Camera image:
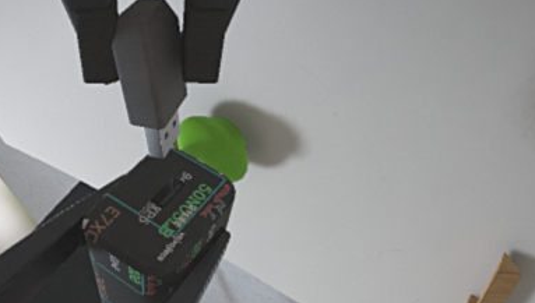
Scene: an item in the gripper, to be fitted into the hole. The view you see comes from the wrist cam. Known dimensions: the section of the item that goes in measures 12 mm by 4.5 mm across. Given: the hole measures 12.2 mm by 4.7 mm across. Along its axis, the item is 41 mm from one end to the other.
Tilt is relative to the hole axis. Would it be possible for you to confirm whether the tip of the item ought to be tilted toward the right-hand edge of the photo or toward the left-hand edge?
It ought to be tilted toward the left-hand edge.
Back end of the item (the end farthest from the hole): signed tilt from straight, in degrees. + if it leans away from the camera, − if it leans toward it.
6°
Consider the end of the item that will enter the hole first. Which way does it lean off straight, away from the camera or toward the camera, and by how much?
Toward the camera, 6°
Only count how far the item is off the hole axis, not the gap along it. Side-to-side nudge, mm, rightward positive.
1.6 mm
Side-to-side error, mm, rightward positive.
-1.6 mm
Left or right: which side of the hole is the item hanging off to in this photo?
left
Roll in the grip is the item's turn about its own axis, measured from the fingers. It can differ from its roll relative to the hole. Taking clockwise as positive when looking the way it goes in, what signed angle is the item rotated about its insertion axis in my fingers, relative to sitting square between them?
25°
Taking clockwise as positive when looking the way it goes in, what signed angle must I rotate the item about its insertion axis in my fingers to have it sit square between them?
-25°
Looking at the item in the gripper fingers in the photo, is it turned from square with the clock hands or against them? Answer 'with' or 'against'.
with
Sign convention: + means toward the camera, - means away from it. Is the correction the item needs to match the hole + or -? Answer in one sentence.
The correction is +.
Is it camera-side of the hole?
No.
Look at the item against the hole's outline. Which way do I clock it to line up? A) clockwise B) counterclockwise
A
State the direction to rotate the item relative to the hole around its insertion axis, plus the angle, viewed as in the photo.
clockwise, 13°
